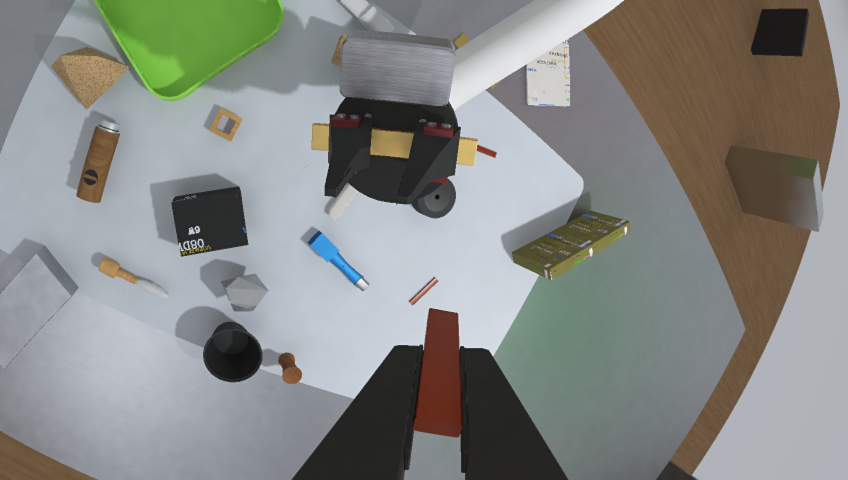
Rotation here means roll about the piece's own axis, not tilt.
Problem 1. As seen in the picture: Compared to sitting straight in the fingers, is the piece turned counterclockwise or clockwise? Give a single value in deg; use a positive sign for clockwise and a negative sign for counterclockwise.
9
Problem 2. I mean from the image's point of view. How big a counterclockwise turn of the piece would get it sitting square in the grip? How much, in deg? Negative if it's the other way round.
9
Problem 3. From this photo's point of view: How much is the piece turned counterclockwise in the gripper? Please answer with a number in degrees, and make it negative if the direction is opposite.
-9
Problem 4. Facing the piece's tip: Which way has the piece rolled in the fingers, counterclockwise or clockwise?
counterclockwise
